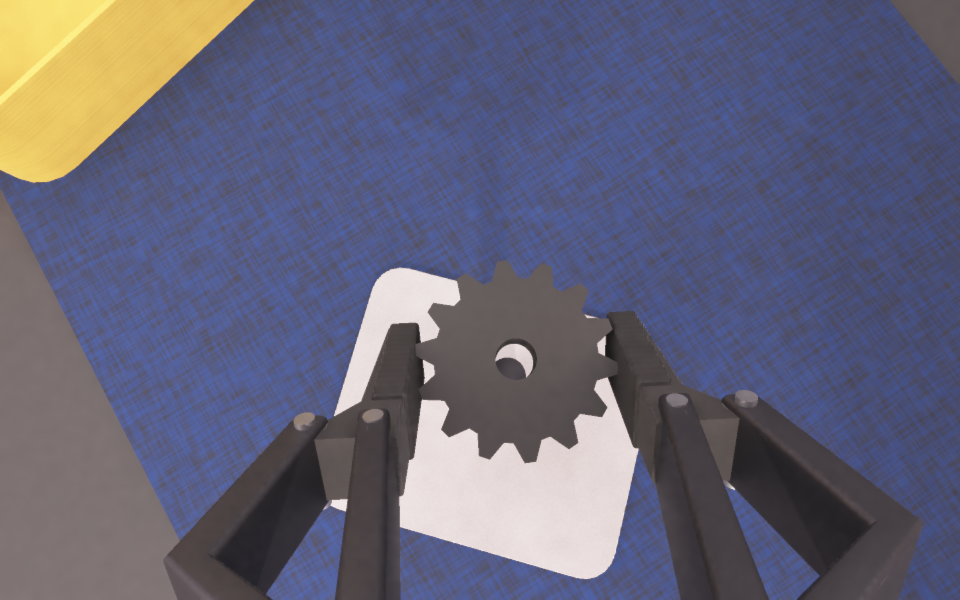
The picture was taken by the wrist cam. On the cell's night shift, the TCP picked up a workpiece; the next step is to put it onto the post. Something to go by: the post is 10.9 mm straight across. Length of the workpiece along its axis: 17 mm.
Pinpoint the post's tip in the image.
[507, 375]
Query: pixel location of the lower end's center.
[514, 362]
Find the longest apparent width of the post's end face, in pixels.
37 px
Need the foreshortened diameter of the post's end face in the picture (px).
37 px
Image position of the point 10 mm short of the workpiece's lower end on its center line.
[515, 360]
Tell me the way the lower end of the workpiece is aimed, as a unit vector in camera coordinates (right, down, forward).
[0.02, 0.16, 0.99]
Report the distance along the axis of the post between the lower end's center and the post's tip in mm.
Can't tell exactly when looking along the axis: probably 0 to 16 mm. A side view would help.
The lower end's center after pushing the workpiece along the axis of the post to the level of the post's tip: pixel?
[514, 362]
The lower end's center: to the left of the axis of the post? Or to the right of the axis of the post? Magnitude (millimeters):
right, 2.0 mm
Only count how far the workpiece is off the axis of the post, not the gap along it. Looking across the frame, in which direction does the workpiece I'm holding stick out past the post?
To the right.
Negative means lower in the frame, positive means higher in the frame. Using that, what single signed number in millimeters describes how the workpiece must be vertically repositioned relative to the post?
-3.8 mm
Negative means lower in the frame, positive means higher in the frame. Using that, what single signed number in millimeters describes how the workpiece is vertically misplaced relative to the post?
+3.8 mm
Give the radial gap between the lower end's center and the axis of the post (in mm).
4.3 mm
